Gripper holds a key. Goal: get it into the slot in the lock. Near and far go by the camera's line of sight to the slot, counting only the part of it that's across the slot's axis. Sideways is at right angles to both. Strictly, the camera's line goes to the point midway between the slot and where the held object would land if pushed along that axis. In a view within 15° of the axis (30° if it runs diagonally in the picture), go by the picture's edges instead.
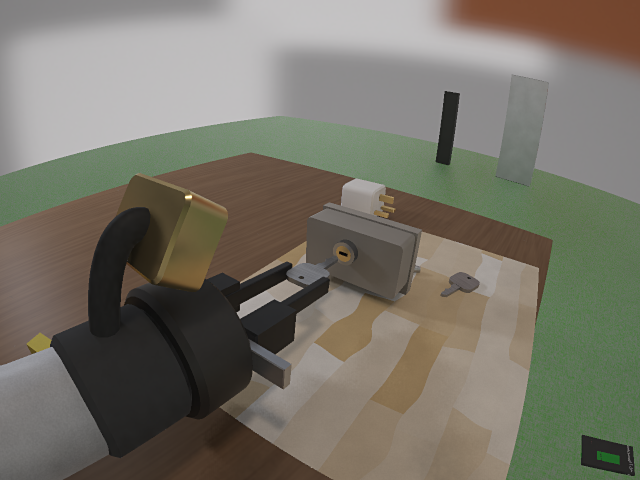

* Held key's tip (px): (335, 257)
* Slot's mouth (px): (343, 253)
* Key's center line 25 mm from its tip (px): (317, 269)
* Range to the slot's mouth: 28.2 cm
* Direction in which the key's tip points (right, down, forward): [0.57, -0.31, 0.76]
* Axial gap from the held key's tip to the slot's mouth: 5.2 mm
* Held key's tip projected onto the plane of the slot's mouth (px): (339, 255)
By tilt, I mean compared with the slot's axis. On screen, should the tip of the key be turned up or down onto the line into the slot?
up
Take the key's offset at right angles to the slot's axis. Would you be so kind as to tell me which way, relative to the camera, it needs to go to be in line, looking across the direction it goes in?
Toward the camera
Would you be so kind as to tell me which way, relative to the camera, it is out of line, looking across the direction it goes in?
Away from the camera
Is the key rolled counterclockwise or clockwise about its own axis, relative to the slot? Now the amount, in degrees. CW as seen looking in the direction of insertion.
Hard to tell from this view: somewhere between 21° clockwise and 12° counterclockwise. I'd look again from closer, or from another side.
